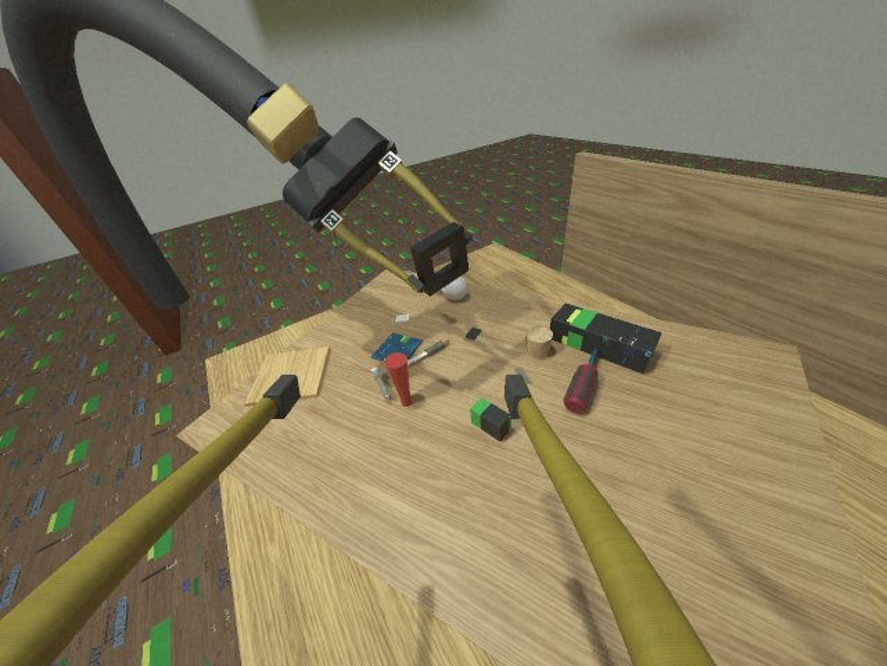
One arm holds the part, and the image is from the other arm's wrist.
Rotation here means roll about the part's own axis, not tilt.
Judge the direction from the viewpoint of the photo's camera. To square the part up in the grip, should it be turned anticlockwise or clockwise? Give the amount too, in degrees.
Anticlockwise, 19 degrees

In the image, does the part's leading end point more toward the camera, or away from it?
Toward
